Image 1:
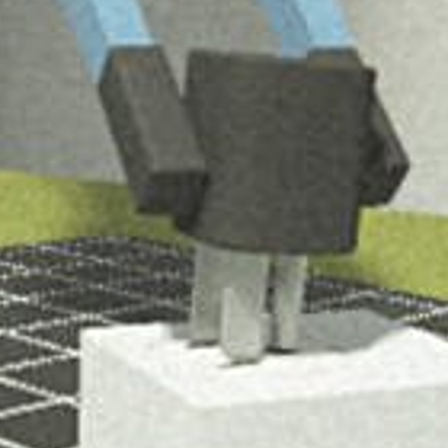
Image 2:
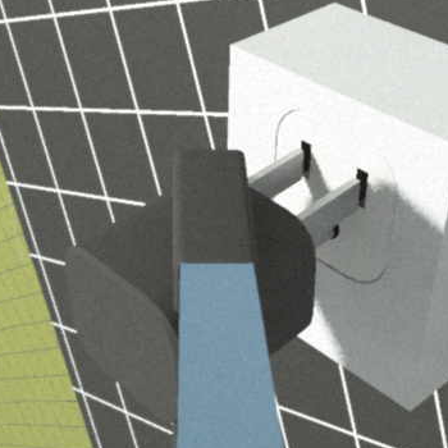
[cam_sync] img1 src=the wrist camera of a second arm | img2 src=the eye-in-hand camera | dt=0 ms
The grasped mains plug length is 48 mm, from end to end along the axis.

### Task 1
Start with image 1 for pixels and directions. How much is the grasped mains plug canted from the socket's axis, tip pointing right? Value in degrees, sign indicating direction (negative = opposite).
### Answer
-4

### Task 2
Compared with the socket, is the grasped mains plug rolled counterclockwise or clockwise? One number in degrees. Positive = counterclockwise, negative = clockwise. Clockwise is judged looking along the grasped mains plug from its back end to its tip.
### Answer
-1

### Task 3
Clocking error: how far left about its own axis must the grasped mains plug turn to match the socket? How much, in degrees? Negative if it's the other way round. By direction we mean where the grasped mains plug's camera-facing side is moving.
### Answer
-1

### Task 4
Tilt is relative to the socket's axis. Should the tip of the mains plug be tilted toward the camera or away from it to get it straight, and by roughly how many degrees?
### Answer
Away from the camera, 2°

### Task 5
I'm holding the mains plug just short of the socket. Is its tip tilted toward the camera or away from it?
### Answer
Toward the camera.

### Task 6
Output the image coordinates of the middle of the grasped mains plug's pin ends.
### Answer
(250, 348)

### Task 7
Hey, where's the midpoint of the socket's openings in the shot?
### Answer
(249, 353)

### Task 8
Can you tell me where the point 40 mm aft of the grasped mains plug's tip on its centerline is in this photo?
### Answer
(276, 105)

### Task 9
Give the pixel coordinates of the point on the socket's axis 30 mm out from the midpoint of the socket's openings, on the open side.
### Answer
(255, 172)

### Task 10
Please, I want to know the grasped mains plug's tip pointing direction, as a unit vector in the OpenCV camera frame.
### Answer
[-0.10, 0.98, 0.17]

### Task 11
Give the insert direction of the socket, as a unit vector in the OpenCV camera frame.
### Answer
[-0.03, 0.98, 0.20]

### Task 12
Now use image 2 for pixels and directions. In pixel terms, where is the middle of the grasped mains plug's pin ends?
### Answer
(326, 200)

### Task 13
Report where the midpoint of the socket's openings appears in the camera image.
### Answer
(329, 197)

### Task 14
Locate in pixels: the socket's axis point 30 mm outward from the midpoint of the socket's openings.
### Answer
(207, 267)

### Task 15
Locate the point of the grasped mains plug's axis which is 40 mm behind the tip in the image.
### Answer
(158, 312)

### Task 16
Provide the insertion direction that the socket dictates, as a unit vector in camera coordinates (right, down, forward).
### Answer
[0.75, -0.39, 0.53]

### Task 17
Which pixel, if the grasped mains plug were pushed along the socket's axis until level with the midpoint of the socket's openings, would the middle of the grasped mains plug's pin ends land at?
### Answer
(329, 199)

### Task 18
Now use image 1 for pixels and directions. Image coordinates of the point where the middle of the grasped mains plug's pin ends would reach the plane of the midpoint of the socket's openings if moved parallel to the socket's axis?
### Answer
(250, 353)

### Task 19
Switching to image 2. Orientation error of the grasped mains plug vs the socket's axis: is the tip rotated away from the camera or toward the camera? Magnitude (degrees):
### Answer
Toward, 3 deg

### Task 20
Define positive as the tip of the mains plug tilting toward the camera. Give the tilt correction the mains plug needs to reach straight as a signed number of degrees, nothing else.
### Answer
-3
